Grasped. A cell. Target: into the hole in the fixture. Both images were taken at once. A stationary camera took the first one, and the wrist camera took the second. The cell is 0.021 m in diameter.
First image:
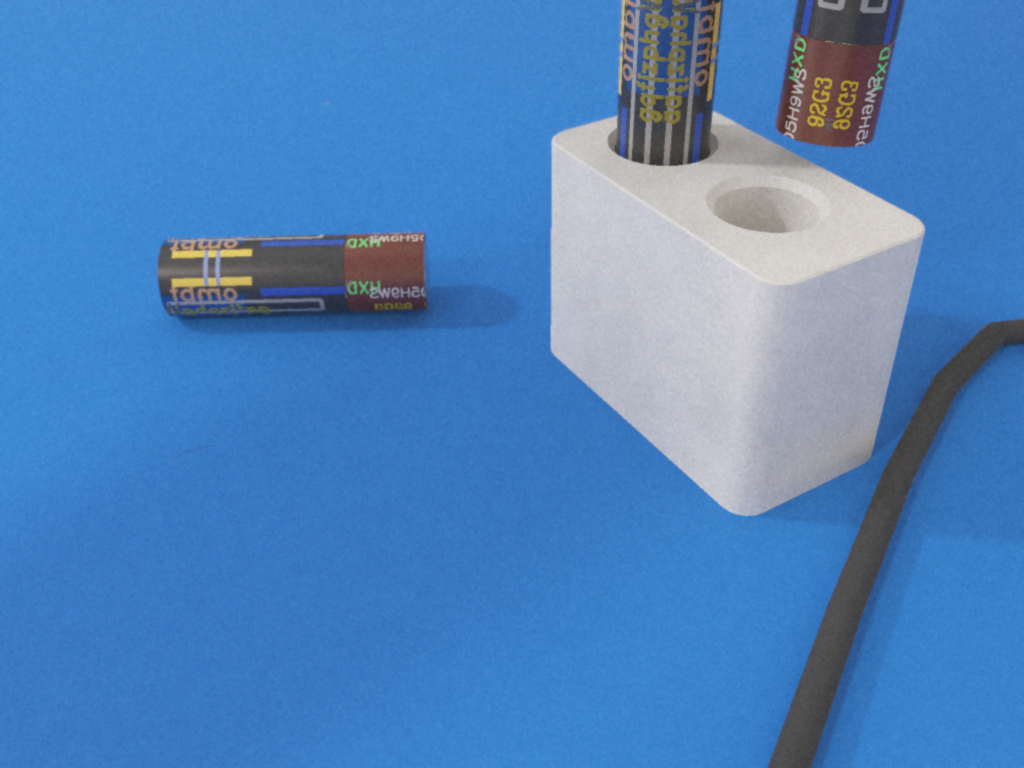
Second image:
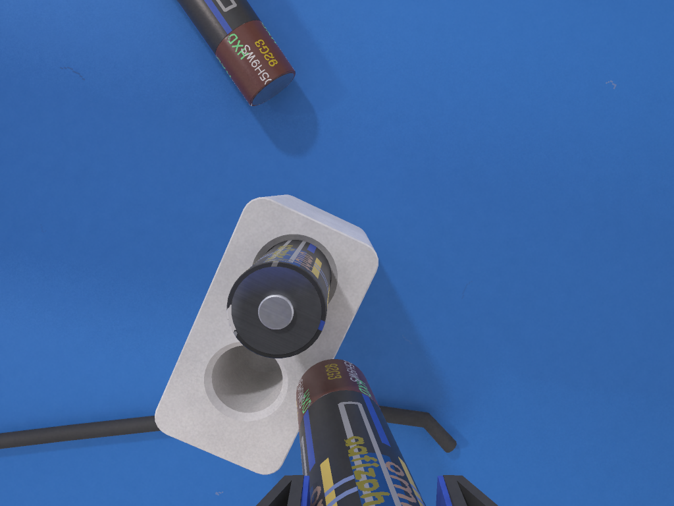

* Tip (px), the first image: [823, 132]
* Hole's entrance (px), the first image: [767, 202]
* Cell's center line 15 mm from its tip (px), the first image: [837, 62]
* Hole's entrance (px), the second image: [246, 381]
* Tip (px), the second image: [332, 393]
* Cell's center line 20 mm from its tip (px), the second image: [342, 429]
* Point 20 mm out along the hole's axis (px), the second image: [229, 414]
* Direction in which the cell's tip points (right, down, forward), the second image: [-0.13, -0.14, 0.98]
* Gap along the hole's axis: 6 mm
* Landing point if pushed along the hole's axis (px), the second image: [333, 385]
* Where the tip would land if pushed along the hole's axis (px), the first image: [819, 156]

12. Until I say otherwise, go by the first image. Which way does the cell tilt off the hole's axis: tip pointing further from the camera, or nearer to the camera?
Nearer

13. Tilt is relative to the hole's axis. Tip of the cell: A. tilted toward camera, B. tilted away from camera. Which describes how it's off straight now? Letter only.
A

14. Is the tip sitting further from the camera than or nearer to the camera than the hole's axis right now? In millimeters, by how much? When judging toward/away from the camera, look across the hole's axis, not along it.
Further, 24 mm

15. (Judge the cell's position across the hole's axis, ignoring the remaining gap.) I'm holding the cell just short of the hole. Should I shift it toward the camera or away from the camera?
I should shift it toward the camera.

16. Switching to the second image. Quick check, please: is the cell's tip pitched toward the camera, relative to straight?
No

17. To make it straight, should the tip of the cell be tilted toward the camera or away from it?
The tip should be tilted 2.3° toward the camera.
